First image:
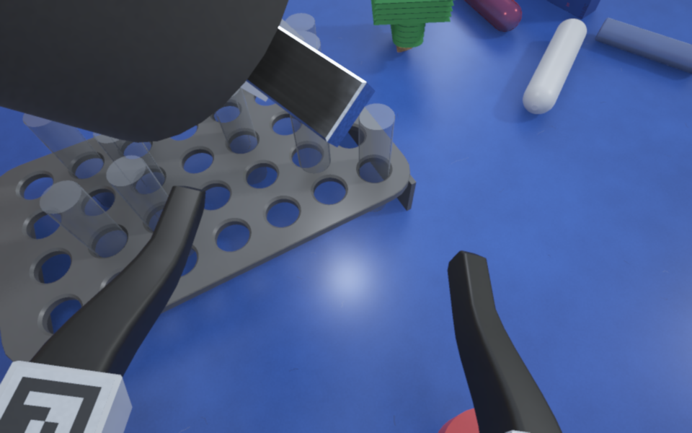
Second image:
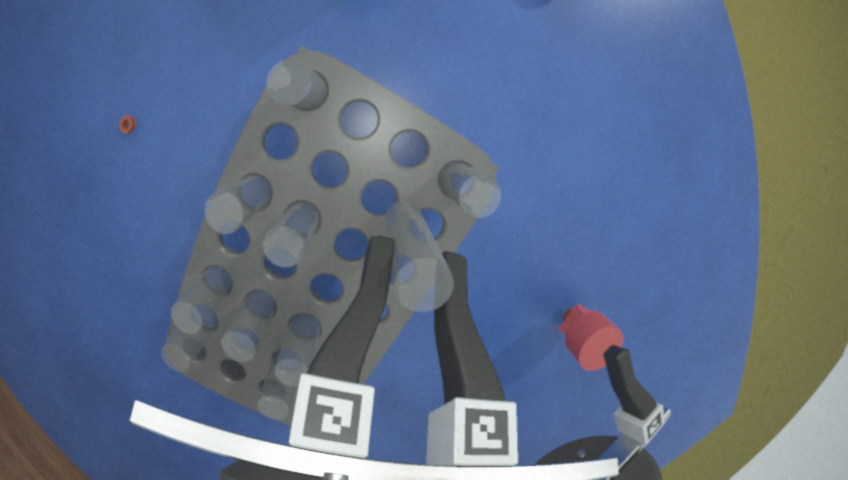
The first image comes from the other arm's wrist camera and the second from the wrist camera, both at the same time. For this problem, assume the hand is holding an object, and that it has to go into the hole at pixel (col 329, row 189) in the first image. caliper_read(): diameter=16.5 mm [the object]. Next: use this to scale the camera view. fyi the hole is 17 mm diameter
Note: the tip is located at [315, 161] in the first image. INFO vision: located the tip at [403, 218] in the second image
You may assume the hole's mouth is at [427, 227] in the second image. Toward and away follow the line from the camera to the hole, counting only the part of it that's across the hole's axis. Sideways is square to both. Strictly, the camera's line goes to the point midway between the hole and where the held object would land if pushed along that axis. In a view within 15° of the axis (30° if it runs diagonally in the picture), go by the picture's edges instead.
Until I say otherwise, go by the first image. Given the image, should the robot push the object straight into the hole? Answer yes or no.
No. Move the object 6 mm right and 13 mm toward the camera. Then push it straight in.
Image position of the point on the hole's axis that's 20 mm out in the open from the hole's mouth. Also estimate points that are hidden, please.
[326, 165]
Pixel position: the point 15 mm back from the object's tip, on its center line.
[312, 142]
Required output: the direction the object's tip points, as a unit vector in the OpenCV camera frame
[0.03, 0.52, 0.85]
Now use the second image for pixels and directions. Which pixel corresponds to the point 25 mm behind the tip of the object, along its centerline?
[408, 235]
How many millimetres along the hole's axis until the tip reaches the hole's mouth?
8 mm
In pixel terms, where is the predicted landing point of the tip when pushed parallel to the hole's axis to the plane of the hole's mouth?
[402, 214]
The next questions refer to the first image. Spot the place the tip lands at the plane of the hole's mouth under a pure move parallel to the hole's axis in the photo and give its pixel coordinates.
[316, 171]
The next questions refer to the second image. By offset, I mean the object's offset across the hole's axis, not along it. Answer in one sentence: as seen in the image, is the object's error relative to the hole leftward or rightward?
Its error is leftward.
